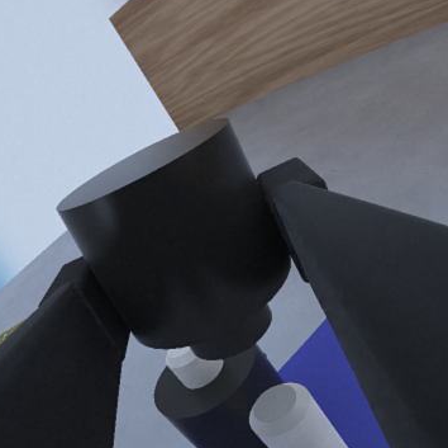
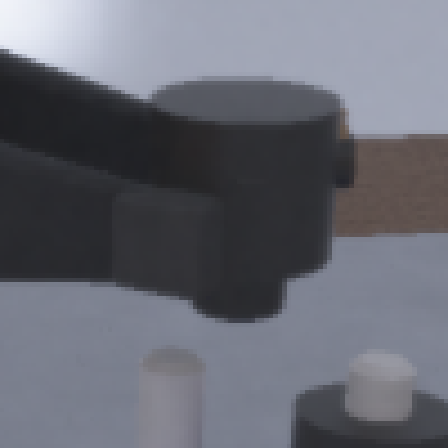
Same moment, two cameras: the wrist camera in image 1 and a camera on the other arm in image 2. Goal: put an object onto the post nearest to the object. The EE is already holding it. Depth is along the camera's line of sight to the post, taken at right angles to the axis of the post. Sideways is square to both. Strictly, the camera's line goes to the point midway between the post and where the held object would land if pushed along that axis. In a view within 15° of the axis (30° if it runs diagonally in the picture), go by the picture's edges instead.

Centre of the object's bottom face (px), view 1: (231, 330)
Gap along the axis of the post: 12.0 mm
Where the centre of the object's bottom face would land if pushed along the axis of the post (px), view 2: (233, 364)
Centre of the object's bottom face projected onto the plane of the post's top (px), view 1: (259, 367)

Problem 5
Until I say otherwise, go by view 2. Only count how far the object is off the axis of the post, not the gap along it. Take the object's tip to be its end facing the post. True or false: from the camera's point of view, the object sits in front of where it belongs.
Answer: True

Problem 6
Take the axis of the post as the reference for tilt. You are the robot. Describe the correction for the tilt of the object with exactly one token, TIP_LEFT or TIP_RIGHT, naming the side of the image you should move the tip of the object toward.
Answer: TIP_LEFT

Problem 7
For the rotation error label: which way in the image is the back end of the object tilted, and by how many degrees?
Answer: Left, 2°
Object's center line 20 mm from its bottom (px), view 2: (241, 202)

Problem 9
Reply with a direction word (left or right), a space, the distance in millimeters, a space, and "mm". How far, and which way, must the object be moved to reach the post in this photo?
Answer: left 11.9 mm

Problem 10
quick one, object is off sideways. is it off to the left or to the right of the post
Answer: to the right
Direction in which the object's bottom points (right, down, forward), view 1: [0.42, 0.86, 0.30]
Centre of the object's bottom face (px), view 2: (237, 304)

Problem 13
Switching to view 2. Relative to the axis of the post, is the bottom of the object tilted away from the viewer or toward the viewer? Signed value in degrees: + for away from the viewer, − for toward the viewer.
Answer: +6

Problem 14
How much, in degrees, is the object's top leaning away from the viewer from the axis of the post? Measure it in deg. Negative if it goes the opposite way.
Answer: -6
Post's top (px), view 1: (274, 403)
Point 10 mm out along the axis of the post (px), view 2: (175, 306)
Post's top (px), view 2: (173, 355)
